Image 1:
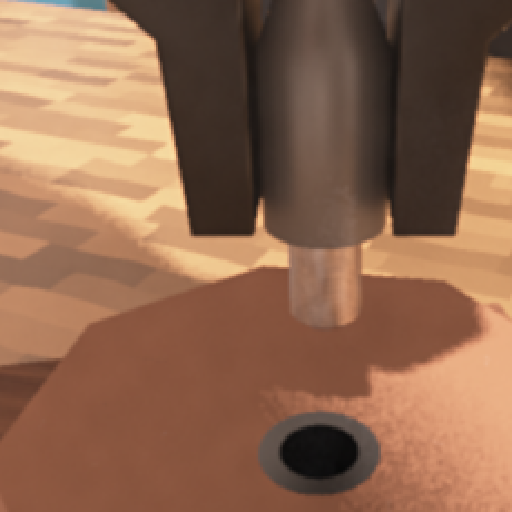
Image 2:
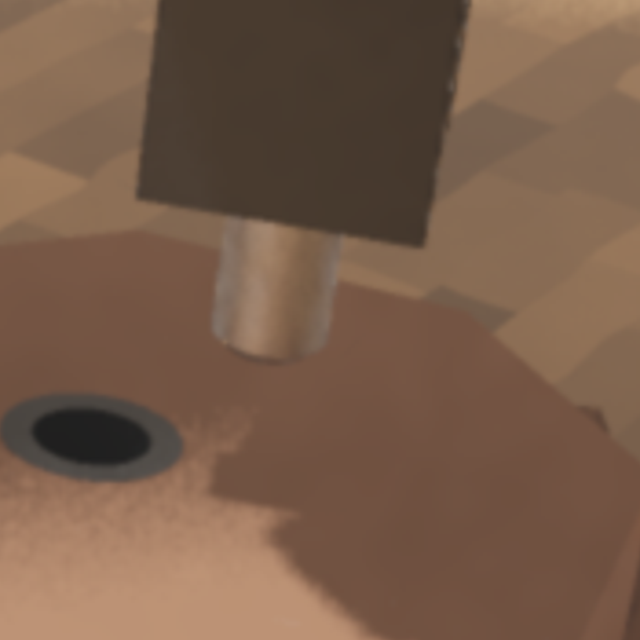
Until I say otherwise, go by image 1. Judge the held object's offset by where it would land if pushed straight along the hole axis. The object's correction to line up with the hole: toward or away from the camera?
Toward
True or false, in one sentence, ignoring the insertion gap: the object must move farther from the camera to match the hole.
False, it must not move farther from the camera.
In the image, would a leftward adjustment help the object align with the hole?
Yes
